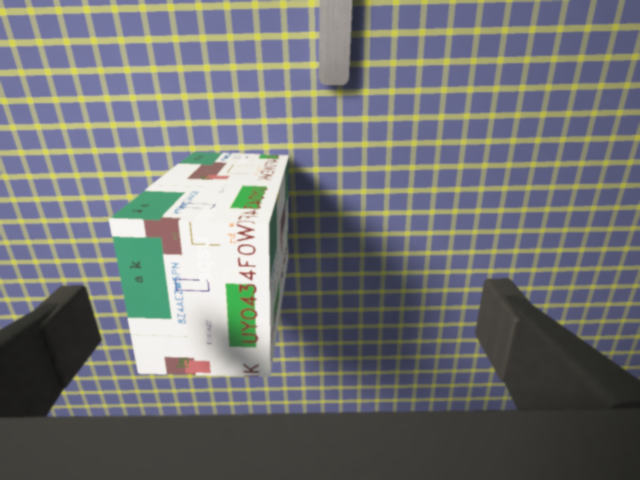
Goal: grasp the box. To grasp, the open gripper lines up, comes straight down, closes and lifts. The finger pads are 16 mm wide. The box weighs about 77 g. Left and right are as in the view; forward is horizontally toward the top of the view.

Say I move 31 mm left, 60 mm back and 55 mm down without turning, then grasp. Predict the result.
It slips out as the fingers close.
